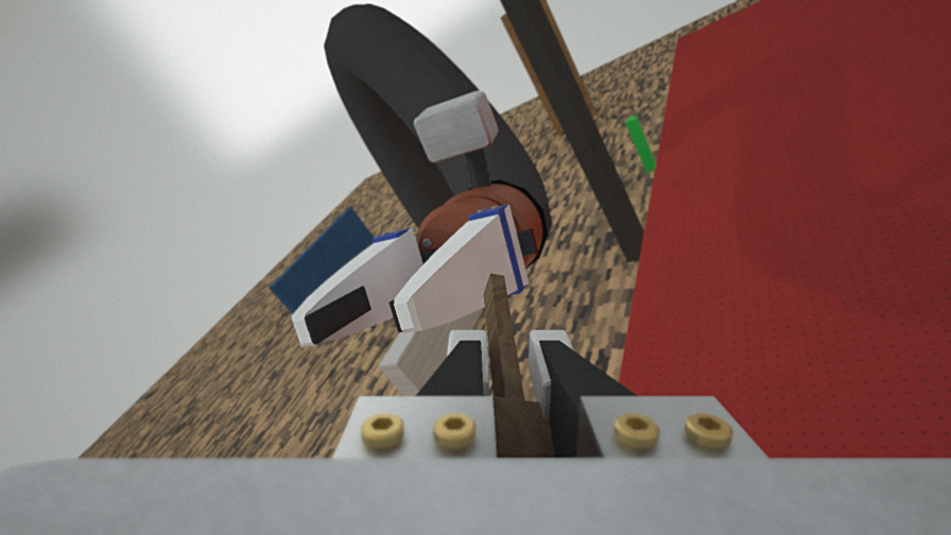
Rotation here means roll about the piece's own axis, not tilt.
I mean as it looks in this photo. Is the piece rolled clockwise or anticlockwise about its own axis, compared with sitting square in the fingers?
Clockwise
